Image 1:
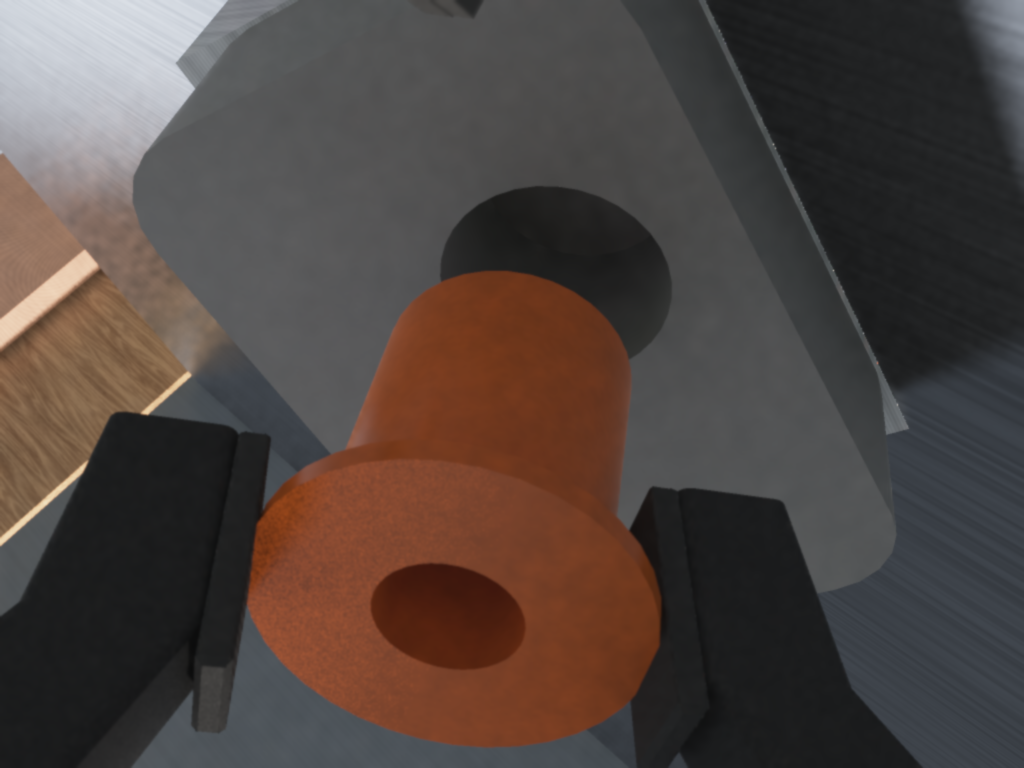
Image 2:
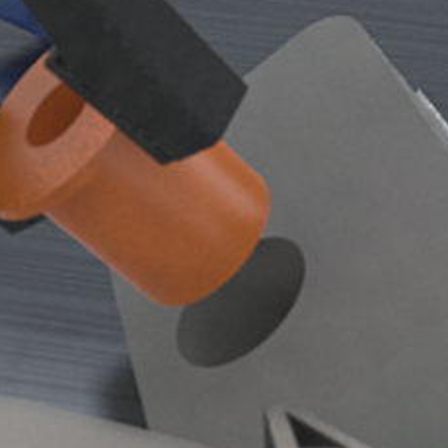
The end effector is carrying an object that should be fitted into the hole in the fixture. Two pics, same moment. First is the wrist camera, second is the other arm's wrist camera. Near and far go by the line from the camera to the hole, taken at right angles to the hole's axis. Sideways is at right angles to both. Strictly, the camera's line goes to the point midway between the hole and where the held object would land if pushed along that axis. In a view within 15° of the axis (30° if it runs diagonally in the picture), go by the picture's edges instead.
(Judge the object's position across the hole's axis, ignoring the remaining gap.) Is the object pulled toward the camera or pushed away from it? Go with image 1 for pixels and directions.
pushed
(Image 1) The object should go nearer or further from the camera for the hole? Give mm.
Nearer, 2.0 mm.
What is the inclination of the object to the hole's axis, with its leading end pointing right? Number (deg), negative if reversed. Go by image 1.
0
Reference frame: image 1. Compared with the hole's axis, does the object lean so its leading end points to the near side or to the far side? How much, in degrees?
far side, 4°
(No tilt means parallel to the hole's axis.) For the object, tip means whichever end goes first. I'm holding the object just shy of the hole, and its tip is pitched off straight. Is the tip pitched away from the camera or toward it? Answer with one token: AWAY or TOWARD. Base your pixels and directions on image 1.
AWAY
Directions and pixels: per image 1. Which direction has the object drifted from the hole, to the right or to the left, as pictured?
It has drifted to the left.
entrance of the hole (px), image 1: [554, 286]
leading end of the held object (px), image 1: [508, 375]
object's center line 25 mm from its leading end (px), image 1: [458, 574]
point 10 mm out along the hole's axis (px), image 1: [539, 351]
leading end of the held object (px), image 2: [204, 237]
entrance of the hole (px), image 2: [239, 300]
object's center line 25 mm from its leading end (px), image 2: [81, 131]
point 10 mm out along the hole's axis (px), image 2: [196, 259]
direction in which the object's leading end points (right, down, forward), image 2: [0.64, 0.53, 0.56]
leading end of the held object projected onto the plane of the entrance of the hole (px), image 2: [255, 288]
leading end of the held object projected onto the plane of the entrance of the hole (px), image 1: [528, 296]
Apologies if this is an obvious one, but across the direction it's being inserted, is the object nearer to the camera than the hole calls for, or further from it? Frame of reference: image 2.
nearer
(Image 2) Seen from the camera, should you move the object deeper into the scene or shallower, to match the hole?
Deeper
